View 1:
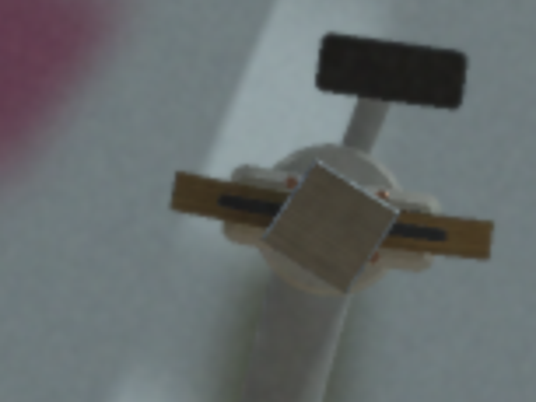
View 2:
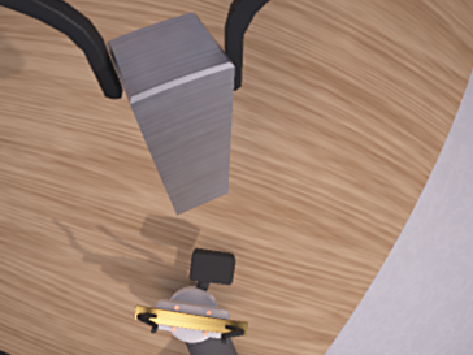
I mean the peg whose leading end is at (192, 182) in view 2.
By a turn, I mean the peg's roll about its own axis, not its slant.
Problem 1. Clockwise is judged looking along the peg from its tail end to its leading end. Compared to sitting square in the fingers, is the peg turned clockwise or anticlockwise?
anticlockwise
